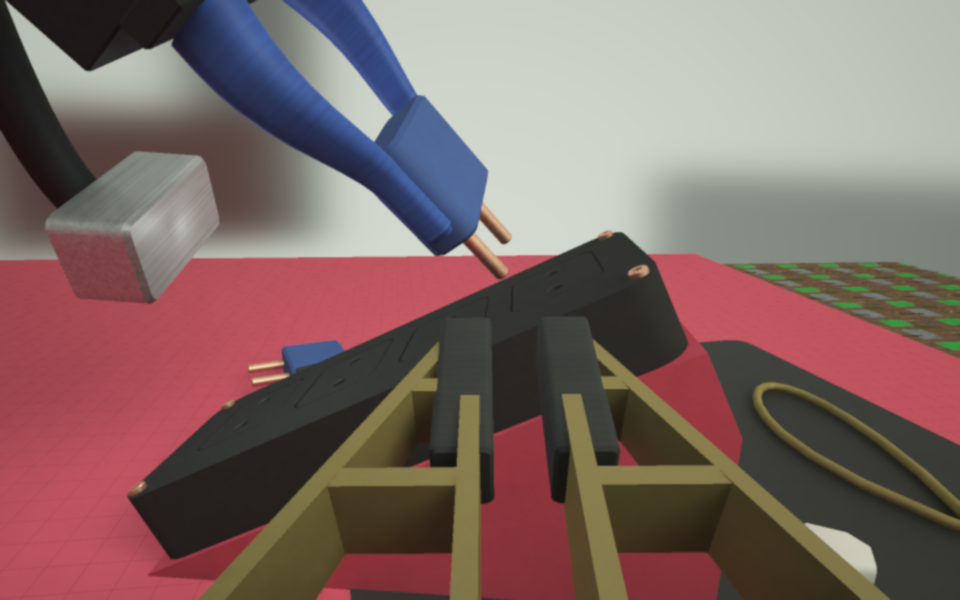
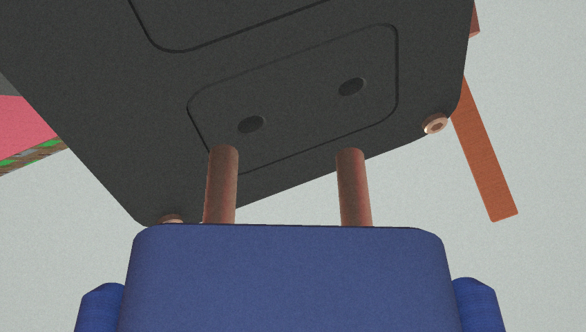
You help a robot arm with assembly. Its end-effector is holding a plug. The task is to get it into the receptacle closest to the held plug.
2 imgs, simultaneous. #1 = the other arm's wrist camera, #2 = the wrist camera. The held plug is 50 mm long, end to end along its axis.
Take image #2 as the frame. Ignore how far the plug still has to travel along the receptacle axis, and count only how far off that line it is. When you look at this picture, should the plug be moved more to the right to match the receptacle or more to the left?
right
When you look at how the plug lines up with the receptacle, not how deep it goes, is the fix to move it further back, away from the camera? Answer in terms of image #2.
Yes
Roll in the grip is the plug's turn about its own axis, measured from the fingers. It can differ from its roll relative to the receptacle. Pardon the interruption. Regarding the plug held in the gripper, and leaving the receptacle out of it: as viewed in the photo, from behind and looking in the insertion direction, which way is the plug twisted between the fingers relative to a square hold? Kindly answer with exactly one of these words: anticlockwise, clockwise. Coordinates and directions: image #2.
clockwise
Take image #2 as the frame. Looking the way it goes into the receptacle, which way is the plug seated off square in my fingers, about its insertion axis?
Clockwise
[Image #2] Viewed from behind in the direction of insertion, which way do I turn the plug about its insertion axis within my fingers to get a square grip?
Anticlockwise
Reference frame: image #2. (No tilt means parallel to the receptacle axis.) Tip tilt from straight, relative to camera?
15.6° away from the camera.
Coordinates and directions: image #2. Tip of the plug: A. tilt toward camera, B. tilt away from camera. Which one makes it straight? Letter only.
A
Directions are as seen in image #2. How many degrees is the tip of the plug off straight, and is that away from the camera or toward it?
15.6°, away from the camera
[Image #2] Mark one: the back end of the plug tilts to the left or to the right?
left
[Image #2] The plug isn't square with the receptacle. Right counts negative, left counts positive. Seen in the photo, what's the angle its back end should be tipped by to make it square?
-14.4°
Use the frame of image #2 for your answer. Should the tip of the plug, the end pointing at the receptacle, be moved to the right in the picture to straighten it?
No
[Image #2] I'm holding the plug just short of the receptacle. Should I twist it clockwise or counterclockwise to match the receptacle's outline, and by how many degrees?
Counterclockwise, 13.9 degrees.
